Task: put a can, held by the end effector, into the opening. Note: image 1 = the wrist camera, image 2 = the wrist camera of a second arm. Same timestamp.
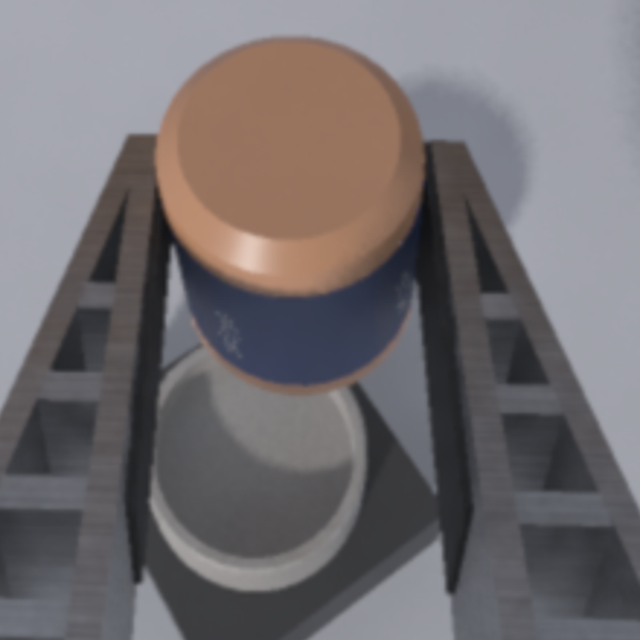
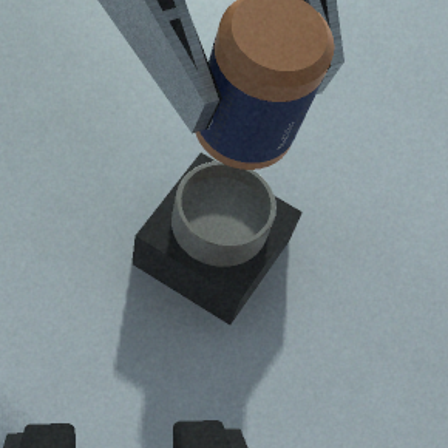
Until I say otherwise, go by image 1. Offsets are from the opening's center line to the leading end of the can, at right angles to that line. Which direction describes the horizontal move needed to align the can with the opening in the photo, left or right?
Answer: Left
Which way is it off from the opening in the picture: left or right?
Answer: Right
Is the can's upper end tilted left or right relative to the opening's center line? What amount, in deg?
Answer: 2.0 degrees left
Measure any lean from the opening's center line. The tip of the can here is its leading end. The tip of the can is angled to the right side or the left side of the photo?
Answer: It is angled to the right side.
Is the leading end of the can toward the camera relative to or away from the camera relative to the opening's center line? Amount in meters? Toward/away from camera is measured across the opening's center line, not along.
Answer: 0.005 m away
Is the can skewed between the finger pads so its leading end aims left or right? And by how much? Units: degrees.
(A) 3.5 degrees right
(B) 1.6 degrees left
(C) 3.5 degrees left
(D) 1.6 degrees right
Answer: A
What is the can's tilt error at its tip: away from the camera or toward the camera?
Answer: The tip is off by 2.5° toward the camera.
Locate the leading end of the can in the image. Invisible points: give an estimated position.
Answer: (300, 287)
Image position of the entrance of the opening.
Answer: (253, 445)
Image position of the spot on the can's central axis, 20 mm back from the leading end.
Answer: (292, 192)
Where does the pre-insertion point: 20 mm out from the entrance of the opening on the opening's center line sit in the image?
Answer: (249, 392)
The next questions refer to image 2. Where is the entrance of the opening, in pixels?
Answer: (226, 202)
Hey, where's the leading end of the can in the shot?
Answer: (241, 131)
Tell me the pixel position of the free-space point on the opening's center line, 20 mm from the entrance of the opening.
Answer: (240, 155)
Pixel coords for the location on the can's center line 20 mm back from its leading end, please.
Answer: (265, 68)
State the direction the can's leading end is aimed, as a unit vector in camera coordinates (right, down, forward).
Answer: [-0.11, 0.31, 0.94]
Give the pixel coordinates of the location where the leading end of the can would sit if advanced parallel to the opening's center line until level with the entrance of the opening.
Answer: (215, 223)
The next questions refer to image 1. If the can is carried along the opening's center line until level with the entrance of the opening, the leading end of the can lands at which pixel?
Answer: (298, 403)
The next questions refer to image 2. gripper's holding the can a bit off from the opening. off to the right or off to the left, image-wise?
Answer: to the left
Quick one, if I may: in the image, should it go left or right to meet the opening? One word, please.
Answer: right
